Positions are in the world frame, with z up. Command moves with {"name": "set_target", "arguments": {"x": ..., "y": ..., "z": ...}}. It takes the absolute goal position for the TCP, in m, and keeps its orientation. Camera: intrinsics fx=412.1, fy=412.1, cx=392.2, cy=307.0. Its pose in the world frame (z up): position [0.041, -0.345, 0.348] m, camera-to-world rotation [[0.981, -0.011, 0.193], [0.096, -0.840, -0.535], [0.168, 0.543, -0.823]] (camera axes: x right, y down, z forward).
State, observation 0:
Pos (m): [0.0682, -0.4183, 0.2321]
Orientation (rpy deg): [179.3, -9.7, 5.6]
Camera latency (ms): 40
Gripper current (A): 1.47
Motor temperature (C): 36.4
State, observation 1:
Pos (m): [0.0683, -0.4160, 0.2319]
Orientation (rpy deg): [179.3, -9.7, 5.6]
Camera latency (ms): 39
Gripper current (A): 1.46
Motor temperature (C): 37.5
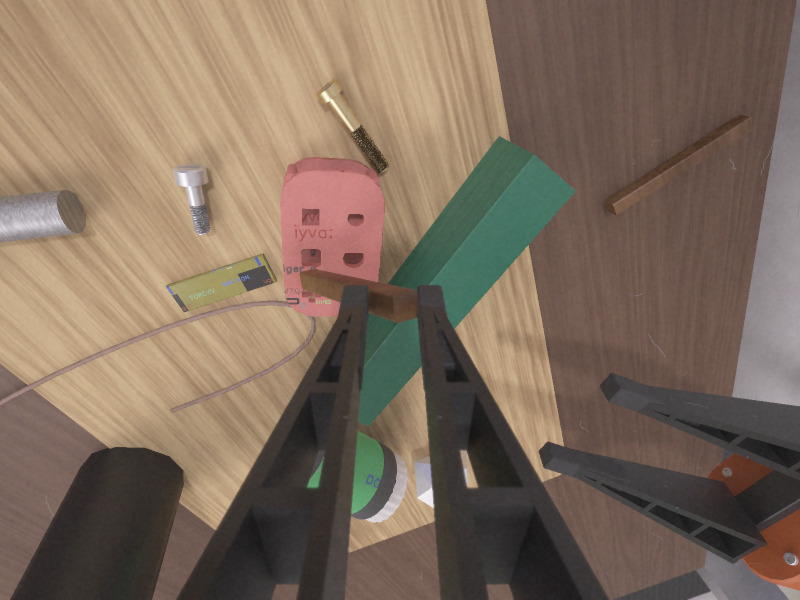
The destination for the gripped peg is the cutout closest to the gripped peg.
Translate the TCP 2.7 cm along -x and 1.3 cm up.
{"name": "set_target", "arguments": {"x": 0.0413, "y": -0.4160, "z": 0.2449}}
